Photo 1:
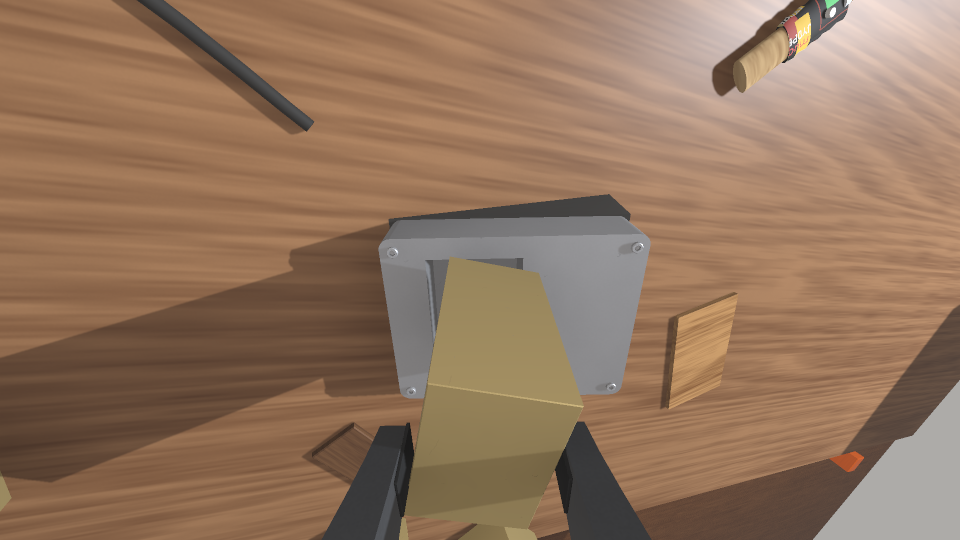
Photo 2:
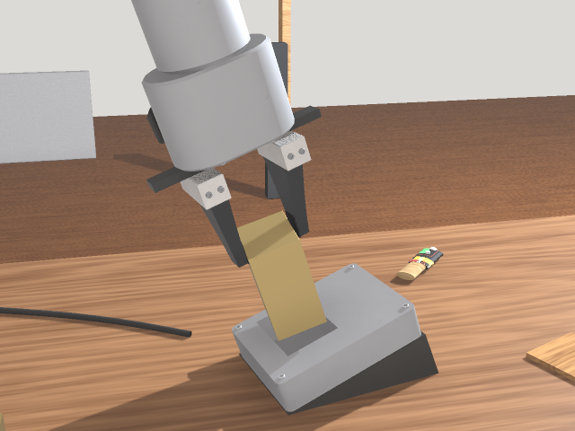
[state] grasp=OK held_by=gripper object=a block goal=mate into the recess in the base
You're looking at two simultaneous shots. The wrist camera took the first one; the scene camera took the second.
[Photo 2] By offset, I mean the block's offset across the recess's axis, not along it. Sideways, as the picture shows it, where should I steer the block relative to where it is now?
Further left
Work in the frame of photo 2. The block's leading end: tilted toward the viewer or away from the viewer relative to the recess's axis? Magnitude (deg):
away, 1 deg
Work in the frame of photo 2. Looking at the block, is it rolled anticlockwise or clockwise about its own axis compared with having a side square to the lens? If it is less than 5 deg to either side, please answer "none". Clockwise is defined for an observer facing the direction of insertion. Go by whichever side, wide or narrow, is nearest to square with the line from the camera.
none
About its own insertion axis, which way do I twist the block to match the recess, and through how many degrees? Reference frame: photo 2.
Counterclockwise, through 13 degrees.
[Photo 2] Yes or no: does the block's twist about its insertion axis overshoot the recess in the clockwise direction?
Yes
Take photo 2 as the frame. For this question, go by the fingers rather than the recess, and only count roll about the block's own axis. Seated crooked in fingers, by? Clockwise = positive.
+13°
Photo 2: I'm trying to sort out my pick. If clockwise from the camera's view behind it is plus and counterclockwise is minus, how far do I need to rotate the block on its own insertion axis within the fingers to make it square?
-13°
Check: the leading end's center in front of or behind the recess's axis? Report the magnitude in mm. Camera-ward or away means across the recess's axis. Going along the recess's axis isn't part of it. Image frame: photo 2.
behind, 4.2 mm
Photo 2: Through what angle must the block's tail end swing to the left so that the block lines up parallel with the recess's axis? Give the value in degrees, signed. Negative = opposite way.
0
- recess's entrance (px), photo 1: (475, 314)
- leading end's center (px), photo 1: (481, 316)
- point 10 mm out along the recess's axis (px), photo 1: (475, 328)
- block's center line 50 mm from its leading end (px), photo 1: (483, 412)
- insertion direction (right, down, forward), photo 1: [-0.01, -0.44, 0.90]
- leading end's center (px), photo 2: (294, 313)
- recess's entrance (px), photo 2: (295, 324)
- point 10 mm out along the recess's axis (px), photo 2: (291, 313)
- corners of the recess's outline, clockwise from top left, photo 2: (256, 322), (303, 296), (338, 327), (287, 356)
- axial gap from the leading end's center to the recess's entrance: 7.0 mm
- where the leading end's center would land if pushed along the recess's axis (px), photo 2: (296, 320)
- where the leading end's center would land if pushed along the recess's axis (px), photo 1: (481, 307)
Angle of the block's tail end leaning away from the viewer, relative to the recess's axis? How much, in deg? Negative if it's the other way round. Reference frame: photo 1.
0
